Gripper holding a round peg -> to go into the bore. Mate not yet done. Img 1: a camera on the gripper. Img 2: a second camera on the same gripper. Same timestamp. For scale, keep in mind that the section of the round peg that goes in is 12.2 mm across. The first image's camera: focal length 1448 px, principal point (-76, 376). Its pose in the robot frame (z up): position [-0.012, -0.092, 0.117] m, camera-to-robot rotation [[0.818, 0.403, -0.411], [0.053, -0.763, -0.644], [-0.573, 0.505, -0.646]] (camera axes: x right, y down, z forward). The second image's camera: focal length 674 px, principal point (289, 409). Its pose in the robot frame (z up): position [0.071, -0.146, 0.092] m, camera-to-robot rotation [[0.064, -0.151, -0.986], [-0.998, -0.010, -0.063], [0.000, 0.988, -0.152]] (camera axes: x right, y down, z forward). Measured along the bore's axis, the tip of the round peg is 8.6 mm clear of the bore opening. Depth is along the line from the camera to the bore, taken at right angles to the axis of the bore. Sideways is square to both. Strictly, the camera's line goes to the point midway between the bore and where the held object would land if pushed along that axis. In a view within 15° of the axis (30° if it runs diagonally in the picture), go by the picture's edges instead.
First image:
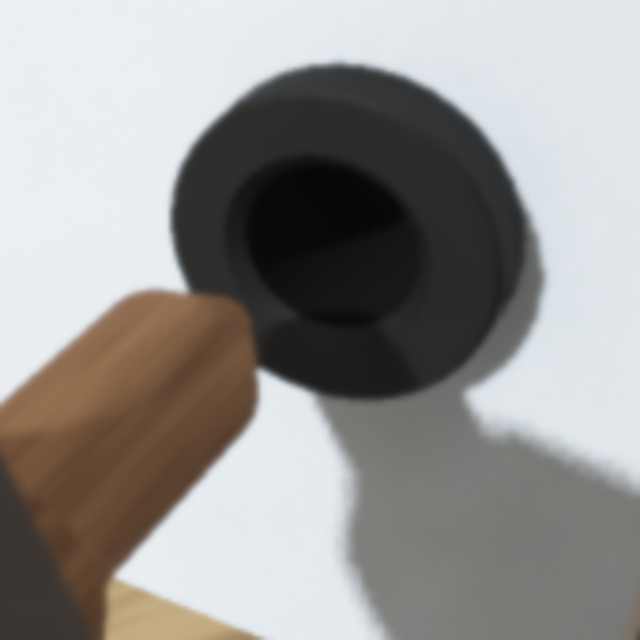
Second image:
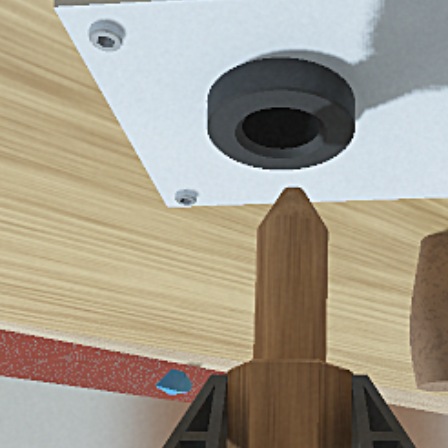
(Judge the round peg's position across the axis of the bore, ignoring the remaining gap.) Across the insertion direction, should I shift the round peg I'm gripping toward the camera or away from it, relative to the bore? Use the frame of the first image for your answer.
I should shift it toward the camera.

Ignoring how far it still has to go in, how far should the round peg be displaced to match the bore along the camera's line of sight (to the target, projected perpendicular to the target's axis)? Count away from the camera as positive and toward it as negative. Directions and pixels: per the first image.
-3.3 mm

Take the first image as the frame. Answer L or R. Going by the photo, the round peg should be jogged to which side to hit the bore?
R

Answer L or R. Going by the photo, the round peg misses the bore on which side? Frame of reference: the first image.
L

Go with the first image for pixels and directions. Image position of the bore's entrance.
(323, 255)

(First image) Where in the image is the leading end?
(226, 321)

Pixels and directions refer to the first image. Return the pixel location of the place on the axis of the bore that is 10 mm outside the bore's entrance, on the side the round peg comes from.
(265, 321)

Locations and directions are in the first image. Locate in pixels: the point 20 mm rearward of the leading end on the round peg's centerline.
(75, 468)

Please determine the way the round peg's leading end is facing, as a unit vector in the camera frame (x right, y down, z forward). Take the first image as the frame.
[0.60, -0.48, 0.64]

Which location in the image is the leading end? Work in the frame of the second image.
(293, 190)

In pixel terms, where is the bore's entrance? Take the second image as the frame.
(281, 134)

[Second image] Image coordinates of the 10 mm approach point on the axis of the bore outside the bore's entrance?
(281, 189)

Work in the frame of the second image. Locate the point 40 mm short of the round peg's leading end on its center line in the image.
(288, 421)

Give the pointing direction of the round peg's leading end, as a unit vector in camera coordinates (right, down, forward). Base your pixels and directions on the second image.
[0.02, -0.99, 0.12]

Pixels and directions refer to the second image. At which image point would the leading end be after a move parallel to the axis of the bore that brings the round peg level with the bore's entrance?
(293, 144)

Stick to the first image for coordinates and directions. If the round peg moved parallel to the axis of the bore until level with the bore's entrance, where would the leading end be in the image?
(277, 265)

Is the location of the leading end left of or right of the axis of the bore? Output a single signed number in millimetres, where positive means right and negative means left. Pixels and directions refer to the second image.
2.1

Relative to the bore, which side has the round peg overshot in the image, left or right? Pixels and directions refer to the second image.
Right

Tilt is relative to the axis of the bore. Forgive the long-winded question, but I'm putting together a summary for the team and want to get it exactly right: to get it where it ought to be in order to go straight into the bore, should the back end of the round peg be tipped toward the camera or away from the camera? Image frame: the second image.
Toward

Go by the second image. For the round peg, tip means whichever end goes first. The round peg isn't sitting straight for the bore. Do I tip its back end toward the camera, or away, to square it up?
Toward
